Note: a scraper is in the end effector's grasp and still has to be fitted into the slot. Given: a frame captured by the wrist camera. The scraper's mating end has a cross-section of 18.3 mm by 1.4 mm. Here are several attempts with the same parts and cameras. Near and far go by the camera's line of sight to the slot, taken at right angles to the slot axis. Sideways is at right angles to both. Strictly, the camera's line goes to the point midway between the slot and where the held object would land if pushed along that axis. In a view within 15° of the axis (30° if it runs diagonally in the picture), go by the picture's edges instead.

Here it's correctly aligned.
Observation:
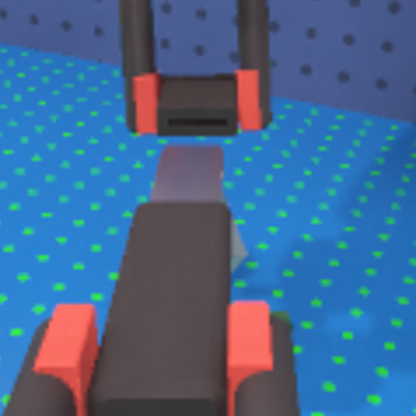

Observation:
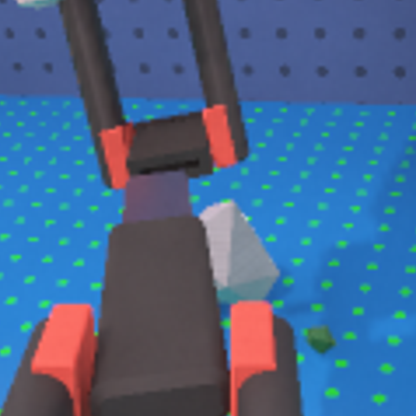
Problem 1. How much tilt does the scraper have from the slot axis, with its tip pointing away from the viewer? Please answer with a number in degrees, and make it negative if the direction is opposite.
5
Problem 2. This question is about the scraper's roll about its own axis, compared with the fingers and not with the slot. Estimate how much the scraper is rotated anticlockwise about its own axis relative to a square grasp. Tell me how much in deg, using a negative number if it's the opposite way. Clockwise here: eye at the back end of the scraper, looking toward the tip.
5
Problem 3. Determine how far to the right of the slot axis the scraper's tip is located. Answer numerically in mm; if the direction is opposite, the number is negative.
-3.3

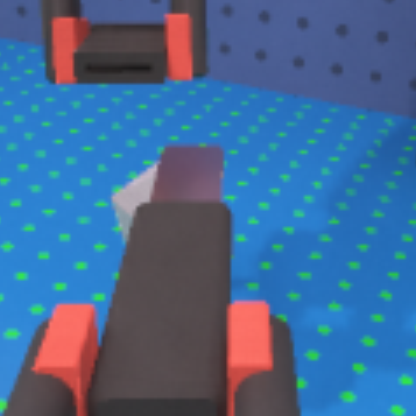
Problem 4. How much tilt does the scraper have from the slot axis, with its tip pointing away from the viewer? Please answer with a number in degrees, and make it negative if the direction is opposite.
0
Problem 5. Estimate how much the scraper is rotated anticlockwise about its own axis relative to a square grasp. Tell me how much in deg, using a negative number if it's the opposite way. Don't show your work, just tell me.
0
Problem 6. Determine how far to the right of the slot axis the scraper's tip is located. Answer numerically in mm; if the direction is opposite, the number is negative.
28.2

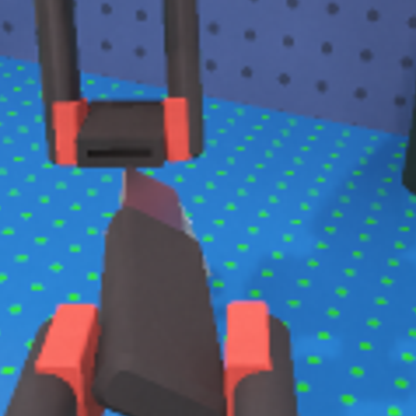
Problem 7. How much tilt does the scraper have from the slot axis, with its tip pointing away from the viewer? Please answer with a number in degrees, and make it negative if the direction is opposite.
7
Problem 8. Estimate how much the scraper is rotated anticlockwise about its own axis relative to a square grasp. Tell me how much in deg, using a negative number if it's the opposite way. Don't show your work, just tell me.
-31
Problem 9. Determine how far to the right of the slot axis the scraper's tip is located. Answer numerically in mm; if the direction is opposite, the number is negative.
11.1

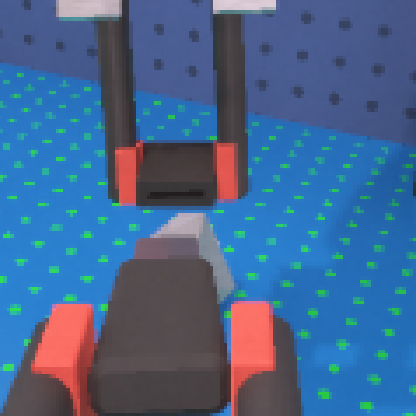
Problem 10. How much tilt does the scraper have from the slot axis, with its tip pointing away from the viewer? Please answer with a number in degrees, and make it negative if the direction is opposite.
16
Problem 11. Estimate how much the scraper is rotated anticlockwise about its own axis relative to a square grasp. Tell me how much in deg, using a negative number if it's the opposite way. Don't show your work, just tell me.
1
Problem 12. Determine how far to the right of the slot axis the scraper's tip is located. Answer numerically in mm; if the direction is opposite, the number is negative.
-0.3
